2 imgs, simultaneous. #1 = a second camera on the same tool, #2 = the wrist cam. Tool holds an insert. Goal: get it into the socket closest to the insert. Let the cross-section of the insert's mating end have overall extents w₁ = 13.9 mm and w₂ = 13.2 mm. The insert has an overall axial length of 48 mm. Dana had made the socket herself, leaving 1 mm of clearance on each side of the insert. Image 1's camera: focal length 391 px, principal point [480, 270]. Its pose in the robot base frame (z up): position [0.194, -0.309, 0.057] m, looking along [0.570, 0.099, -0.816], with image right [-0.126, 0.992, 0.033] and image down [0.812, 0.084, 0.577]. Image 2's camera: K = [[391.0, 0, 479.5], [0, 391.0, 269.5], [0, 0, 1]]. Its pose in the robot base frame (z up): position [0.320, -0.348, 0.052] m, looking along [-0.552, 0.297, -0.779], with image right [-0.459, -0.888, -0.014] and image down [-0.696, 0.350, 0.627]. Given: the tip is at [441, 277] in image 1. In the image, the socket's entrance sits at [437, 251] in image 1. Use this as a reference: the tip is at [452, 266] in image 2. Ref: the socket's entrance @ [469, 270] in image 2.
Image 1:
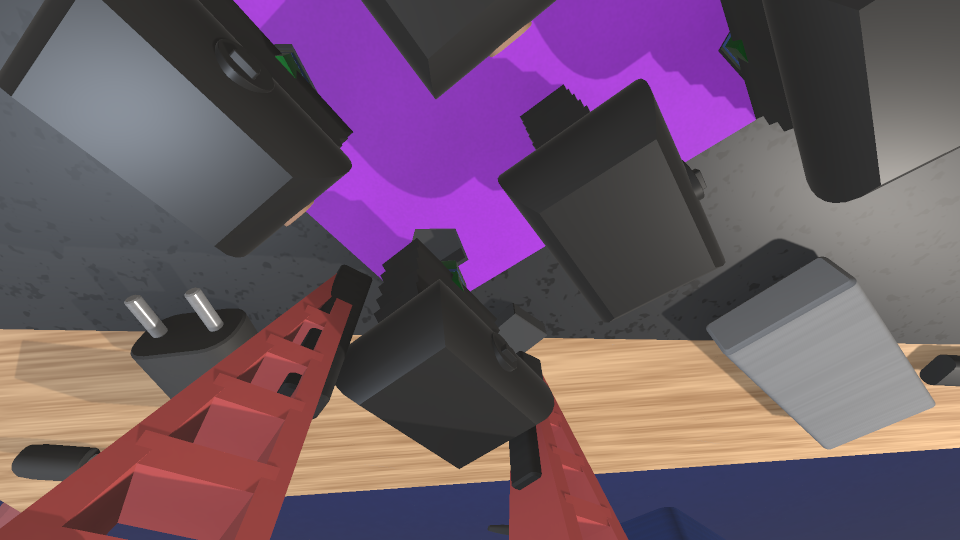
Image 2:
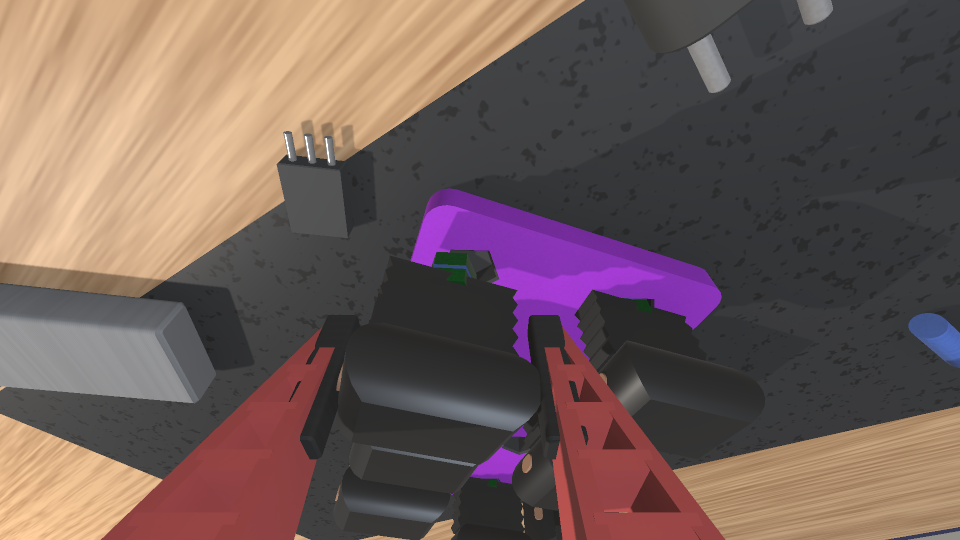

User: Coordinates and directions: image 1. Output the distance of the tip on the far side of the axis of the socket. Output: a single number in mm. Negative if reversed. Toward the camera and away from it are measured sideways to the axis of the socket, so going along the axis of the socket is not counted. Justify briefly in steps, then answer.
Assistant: Image 1: tip at [441, 277], socket at [437, 251]
Image 2: tip at [452, 266], socket at [469, 270]
Let g be the gap along the axis, d the offset away from image 1's camera, and s the offset to the right in image 1
s ≈ 2.1 mm
In image 1 it looks 7.4 mm out along the axis: 0.54 g + 0.84 d - 0.01 s = 7.4
In image 2 it looks -0.9 mm out along the axis: 0.63 g - 0.67 d + 0.39 s = -0.9
Solving: g = 4.0 mm, d = 6.3 mm
Answer: 6.3

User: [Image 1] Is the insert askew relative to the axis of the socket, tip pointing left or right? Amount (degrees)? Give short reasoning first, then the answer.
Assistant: Tip at [441, 277]
30 mm back along its center line: [447, 348]
If it were straight, that would be at [435, 355]
The difference has a component of 10.9 px right
At about 4.37 px/mm, that's 10.9 / 4.37 = 2.5 mm
Its rear end leans asin(2.5 / 30) = 5° that way, so its tip points left
Answer: left, 5°

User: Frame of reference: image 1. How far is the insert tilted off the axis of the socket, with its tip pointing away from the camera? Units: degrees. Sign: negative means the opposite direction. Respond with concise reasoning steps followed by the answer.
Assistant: If it were straight, the insert would be seen about 37° from end-on
It's seen about 32° from end-on
Its rear end leans 37 - 32 = 5° toward the camera, so its tip points away from the camera
Answer: 5
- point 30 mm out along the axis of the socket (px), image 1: [429, 322]
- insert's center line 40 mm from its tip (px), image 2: [433, 397]
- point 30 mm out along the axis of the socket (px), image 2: [465, 348]
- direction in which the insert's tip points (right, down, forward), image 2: [0.05, -0.71, 0.71]
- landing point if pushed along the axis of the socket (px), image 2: [453, 258]
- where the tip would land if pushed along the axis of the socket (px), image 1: [442, 270]

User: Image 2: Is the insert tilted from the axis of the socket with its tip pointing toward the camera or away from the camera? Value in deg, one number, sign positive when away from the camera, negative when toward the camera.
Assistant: -6

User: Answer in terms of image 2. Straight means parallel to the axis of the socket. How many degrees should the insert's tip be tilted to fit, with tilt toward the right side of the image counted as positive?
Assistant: -2°
